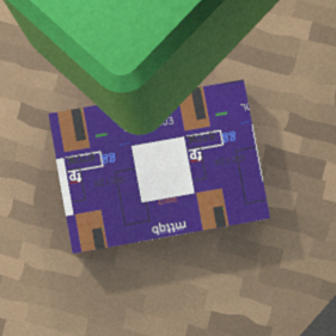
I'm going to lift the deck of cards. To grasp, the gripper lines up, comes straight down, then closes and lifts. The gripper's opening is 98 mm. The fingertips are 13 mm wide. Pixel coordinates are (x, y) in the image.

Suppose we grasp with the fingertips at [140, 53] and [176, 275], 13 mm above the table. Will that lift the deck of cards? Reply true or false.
true
